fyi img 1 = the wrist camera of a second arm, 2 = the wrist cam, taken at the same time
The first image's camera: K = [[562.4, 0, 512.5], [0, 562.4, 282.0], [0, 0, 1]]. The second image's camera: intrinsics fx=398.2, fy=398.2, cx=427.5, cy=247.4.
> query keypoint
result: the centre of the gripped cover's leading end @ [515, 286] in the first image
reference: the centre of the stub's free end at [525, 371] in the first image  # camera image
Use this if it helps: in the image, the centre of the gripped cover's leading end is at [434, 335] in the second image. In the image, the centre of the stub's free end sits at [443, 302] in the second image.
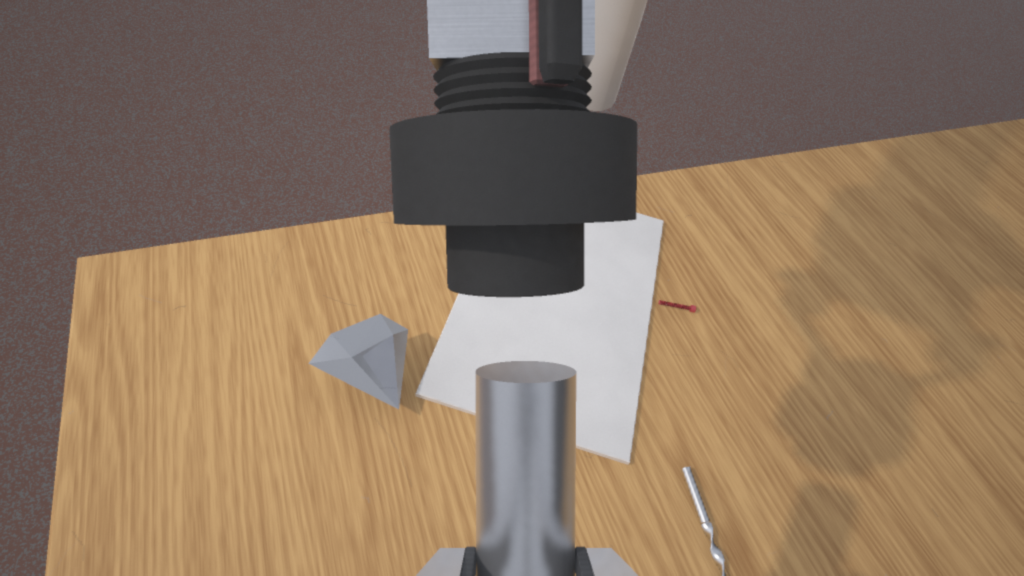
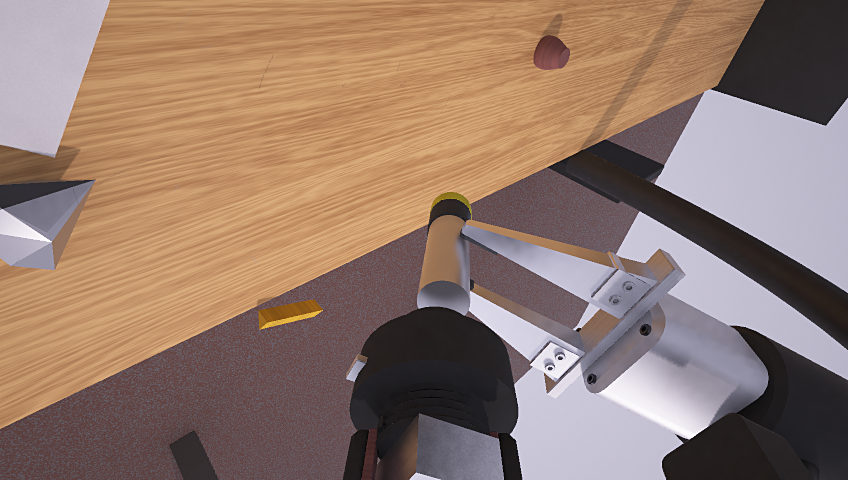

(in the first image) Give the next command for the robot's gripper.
Swing the gripped cover's rear end 4 degrees farther from the camera, pivoting on its leading end. Move the gripped cover 1.9 mm right and 1.2 mm closer to the camera. Then push it straight on.
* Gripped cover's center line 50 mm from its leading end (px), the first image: [511, 10]
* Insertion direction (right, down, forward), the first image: [0.00, 1.00, 0.06]
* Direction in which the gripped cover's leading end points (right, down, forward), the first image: [0.02, 0.99, 0.14]
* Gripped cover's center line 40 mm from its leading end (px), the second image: [433, 456]
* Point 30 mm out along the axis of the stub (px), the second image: [438, 366]
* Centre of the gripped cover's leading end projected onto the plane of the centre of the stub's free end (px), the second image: [437, 304]
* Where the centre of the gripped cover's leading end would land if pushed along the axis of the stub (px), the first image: [515, 369]
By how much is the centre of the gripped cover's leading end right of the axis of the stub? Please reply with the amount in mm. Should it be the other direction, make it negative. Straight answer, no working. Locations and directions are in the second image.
-1.9
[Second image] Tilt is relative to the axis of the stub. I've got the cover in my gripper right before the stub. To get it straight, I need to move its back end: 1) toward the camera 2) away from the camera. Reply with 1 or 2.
1
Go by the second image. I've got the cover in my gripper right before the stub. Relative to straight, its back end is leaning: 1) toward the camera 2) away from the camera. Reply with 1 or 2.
2
